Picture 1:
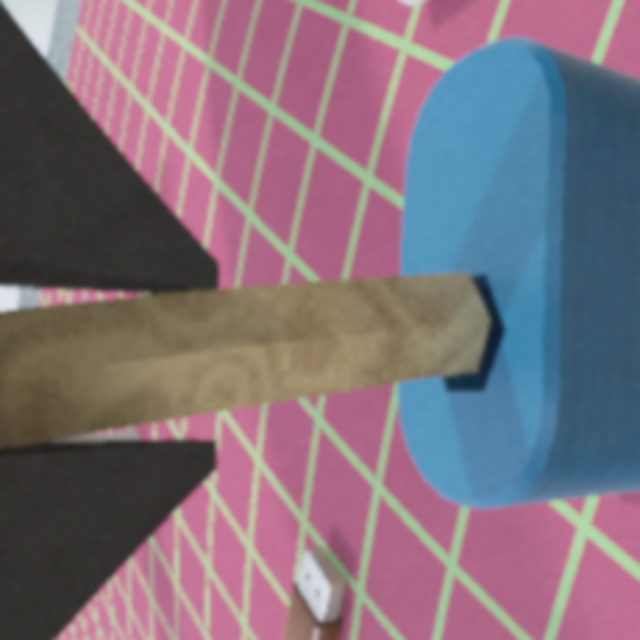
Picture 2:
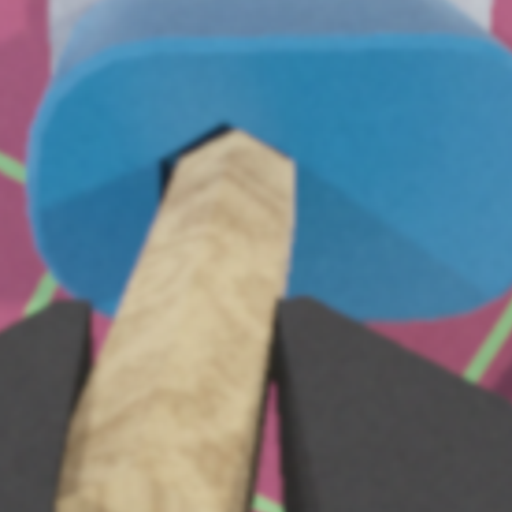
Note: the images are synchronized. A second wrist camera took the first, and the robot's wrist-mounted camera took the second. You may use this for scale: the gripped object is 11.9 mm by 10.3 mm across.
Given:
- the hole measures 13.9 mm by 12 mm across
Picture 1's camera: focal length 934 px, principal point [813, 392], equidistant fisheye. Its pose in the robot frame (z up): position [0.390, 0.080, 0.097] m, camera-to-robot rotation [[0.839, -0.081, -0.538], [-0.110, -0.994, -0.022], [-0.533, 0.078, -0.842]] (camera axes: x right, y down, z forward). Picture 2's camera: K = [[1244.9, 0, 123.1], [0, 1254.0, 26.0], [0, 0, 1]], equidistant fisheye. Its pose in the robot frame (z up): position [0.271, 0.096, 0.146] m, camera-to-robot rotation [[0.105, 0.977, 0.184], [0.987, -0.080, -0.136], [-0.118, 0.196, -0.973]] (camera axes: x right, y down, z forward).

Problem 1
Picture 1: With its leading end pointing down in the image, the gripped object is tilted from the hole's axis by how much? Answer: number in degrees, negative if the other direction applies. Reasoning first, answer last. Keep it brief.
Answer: Leading end at [455, 322]
30 mm back along its center line: [194, 352]
If it were straight, that would be at [191, 307]
The difference has a component of 45.2 px down in the image
At about 11.55 px/mm, that's 45.2 / 11.55 = 3.9 mm
Its back end leans asin(3.9 / 30) = 7° that way, so its leading end points up in the image
So: -7

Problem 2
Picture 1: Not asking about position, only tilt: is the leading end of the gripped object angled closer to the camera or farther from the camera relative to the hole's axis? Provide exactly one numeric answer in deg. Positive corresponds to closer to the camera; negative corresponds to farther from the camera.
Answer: -1
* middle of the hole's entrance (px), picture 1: [464, 333]
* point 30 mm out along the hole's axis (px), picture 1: [202, 320]
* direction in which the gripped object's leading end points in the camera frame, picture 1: [0.52, -0.13, 0.84]
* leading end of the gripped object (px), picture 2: [237, 192]
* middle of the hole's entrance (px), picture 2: [224, 195]
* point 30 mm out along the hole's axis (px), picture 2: [239, 333]
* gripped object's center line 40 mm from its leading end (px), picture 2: [181, 406]
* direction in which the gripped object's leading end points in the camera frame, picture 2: [0.17, -0.21, 0.96]
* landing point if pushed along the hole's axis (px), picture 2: [236, 189]
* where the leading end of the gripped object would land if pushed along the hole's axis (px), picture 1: [462, 323]

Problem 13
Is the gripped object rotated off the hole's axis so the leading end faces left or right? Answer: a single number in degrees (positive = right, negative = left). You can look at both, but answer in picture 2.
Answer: 8
